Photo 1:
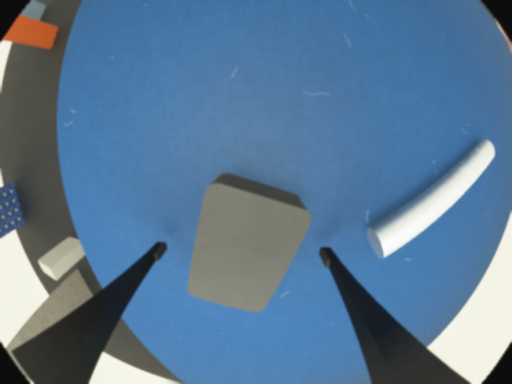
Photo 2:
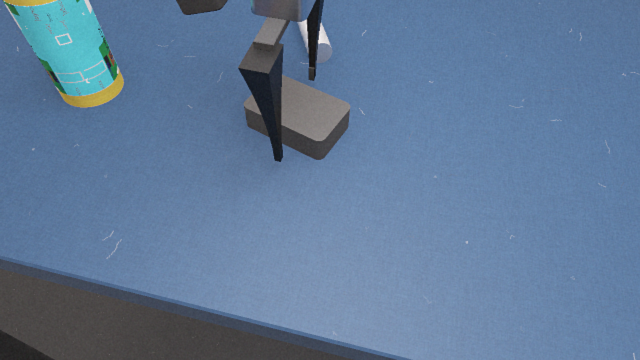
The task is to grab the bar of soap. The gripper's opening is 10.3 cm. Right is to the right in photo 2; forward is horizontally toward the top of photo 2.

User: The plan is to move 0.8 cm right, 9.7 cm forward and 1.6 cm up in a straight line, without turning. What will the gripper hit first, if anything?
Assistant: The bar of soap
